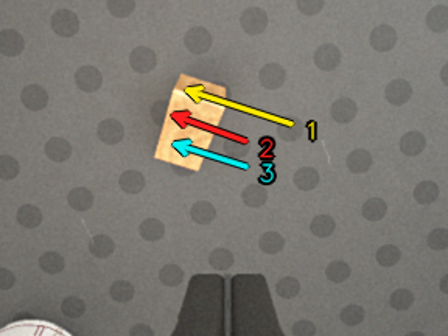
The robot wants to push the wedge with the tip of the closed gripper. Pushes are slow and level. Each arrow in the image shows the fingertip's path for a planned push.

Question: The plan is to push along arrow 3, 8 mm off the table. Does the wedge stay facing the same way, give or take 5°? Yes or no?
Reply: No
